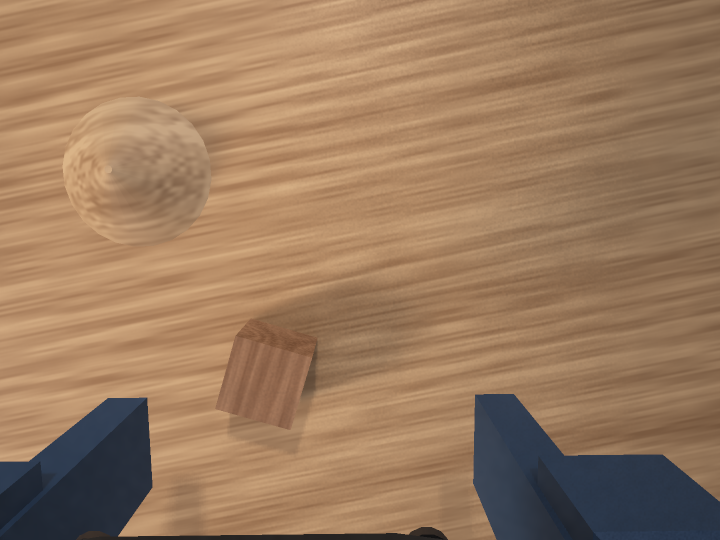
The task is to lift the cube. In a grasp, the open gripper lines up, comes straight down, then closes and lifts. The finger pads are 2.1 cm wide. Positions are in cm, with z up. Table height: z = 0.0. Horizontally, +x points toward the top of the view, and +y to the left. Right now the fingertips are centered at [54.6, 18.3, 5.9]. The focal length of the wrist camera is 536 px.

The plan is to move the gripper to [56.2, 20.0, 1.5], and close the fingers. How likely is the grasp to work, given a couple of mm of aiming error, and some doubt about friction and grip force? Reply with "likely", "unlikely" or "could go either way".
could go either way

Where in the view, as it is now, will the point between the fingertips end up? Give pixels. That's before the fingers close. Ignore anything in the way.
[270, 323]

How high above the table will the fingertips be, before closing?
1.5 cm

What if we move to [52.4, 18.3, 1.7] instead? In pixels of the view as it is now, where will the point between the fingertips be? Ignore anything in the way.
[324, 444]

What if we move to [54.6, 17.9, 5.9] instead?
[334, 438]
